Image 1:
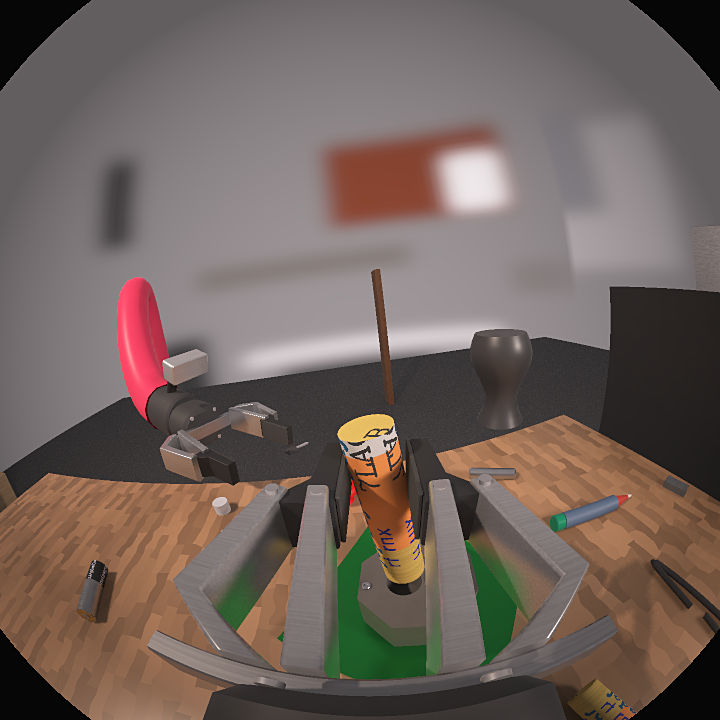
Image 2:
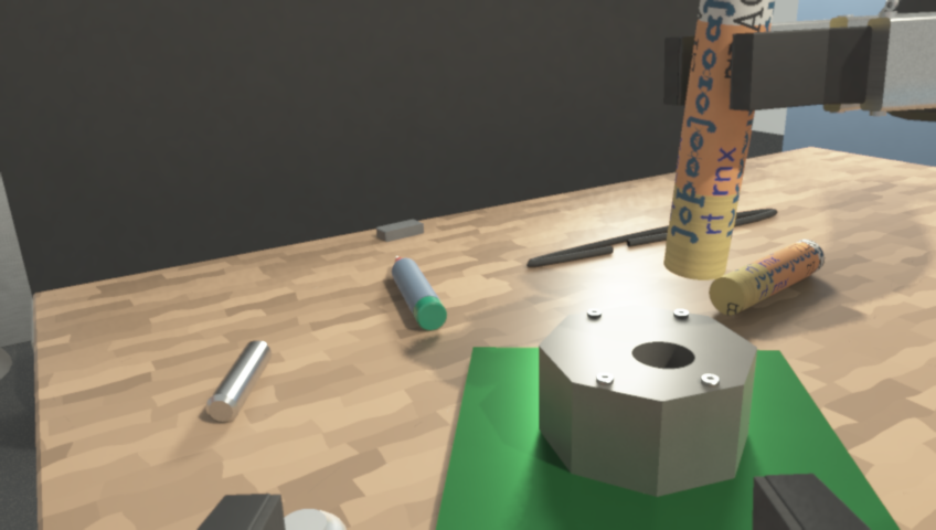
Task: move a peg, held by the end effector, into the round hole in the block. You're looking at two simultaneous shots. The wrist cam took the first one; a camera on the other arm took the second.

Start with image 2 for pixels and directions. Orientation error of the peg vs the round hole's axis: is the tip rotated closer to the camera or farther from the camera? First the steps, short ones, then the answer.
Tip at (694, 266)
50 mm back along its center line: (715, 133)
If it were straight, that would be at (704, 129)
The difference has a component of 2.4 px closer to the camera
At about 0.5 px/mm, that's 2.4 / 0.5 = 4.8 mm
Its tail end leans asin(4.8 / 50) = 6° that way, so its tip points farther from the camera
So: Farther
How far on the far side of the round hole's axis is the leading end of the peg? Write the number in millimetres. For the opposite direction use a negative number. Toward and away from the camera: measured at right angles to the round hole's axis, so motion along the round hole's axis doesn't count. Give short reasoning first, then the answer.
Image 2: tip at (694, 266), round hole at (663, 354)
Image 1: tip at (404, 567), round hole at (404, 581)
Let g be the gap along the axis, d the offset away from image 2's camera, and s the offset to the right in image 2
s ≈ 9.0 mm
In image 2 it looks 33.0 mm out along the axis: 0.9 g + 0.44 d - 0.01 s = 33.0
In image 1 it looks 0.5 mm across the axis (right is positive): 0.82 d - 0.57 s = 0.5
Solving: g = 33.4 mm, d = 6.9 mm
So: 6.9
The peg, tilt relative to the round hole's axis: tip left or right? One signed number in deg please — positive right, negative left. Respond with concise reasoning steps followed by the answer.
Tip at (694, 266)
50 mm back along its center line: (715, 133)
If it were straight, that would be at (704, 129)
The difference has a component of 11.7 px right
At about 3.09 px/mm, that's 11.7 / 3.09 = 3.8 mm
Its tail end leans asin(3.8 / 50) = 4° that way, so its tip points left
So: -4
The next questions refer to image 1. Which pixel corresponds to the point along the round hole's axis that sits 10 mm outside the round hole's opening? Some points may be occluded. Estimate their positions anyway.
(403, 573)
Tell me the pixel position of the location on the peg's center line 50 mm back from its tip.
(387, 508)
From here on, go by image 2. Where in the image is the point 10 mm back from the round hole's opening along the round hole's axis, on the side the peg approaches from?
(664, 330)
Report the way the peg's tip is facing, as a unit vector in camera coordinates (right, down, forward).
[-0.01, 0.90, 0.44]
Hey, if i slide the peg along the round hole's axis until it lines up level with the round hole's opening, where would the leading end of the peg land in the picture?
(688, 349)
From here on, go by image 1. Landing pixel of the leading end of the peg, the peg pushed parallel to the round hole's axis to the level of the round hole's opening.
(405, 594)
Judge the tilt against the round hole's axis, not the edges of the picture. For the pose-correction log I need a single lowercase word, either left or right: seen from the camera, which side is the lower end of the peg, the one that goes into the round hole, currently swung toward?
right
